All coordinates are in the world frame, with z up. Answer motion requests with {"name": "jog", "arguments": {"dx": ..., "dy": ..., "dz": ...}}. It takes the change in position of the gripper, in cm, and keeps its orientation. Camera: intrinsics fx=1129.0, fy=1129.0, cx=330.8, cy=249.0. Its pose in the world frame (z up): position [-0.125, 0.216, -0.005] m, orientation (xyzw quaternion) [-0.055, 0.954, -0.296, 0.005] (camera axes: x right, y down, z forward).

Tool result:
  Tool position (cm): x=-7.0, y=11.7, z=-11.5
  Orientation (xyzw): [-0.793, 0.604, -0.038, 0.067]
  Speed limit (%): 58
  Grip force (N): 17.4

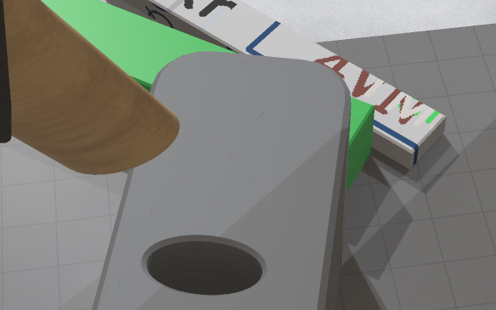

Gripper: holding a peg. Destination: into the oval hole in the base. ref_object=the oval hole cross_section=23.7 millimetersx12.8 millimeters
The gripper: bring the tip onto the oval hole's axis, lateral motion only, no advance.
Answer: {"name": "jog", "arguments": {"dx": -1.1, "dy": -0.2, "dz": 0.0}}
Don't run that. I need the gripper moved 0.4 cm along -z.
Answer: {"name": "jog", "arguments": {"dx": 0.0, "dy": 0.0, "dz": -0.4}}
